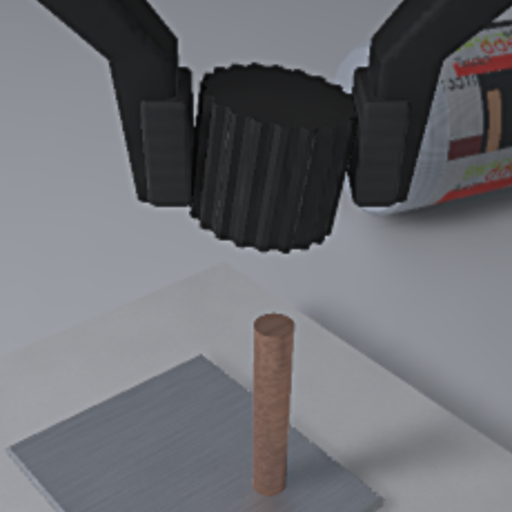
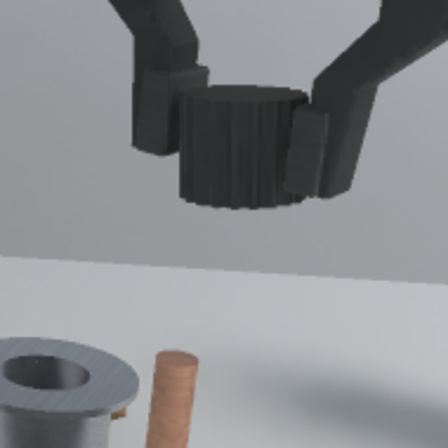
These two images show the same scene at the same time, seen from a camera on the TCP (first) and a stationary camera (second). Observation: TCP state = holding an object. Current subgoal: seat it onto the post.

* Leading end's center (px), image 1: (260, 214)
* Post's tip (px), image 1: (274, 325)
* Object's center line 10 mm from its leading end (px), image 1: (271, 149)
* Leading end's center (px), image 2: (243, 196)
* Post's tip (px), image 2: (177, 358)
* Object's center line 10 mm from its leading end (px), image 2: (243, 138)
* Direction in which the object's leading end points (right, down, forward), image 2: [-0.02, 0.92, 0.39]
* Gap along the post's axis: 28.3 mm
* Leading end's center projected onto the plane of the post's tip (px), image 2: (221, 346)
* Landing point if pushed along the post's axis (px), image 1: (258, 362)

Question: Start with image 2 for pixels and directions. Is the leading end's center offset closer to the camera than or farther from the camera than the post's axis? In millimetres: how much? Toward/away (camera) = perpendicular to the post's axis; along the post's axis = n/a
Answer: 8.8 mm farther

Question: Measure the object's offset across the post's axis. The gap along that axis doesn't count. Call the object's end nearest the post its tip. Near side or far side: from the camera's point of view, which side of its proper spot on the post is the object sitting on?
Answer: Far side

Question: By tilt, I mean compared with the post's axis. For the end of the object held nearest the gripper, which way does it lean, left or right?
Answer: left

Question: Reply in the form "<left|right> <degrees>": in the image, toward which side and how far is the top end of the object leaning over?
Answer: left 8

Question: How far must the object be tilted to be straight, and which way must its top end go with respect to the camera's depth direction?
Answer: 4 degrees, top end toward the camera

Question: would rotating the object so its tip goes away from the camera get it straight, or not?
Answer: yes

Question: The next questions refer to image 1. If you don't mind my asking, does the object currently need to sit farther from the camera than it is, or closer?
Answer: farther

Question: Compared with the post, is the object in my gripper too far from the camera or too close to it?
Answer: It's too close to the camera.
